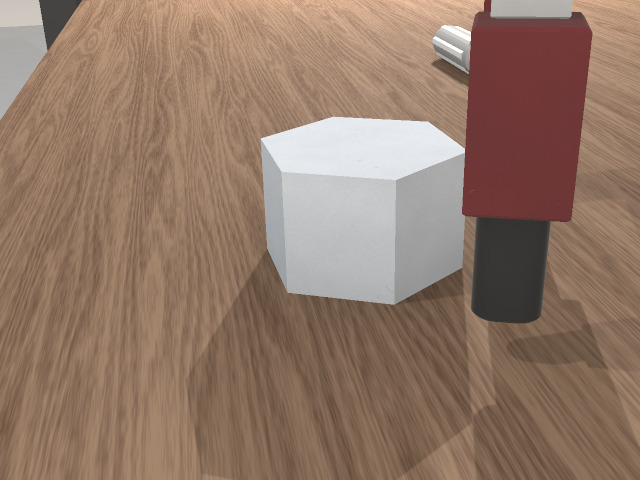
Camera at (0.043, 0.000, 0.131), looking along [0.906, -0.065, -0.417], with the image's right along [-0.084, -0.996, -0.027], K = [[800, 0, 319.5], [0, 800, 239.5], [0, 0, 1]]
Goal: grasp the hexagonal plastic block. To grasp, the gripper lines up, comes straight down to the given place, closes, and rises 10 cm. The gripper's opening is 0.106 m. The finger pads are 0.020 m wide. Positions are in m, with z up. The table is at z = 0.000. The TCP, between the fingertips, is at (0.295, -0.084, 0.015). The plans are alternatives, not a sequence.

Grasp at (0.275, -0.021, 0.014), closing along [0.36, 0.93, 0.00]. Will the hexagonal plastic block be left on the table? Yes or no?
Yes

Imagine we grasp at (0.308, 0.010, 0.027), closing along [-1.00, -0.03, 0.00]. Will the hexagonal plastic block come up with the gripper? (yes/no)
no

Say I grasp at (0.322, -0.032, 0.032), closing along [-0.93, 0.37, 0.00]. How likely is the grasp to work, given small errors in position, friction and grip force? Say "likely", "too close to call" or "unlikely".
likely

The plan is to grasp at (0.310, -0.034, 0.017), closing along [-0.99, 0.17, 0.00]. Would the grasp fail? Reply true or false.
false

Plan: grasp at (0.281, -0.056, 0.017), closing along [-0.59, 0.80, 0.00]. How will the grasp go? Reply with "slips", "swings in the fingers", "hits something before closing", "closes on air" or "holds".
slips

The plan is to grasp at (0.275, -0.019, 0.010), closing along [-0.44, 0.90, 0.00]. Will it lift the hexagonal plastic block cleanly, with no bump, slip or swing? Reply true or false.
false

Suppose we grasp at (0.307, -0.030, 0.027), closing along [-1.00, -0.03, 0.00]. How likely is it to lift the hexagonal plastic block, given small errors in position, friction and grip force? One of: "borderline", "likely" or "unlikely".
likely

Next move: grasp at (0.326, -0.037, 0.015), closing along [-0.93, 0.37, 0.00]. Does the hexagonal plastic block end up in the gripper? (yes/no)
yes

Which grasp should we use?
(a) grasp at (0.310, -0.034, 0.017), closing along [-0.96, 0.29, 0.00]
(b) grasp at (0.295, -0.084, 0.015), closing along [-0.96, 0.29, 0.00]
(a)

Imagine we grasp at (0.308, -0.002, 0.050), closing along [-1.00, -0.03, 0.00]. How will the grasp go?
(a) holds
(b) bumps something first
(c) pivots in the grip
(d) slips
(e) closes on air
e

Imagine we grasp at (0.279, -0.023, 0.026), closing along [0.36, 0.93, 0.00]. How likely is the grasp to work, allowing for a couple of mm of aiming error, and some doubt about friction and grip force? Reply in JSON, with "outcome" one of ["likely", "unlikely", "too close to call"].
{"outcome": "too close to call"}

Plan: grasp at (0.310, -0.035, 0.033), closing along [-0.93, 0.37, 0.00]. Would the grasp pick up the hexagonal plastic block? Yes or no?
Yes
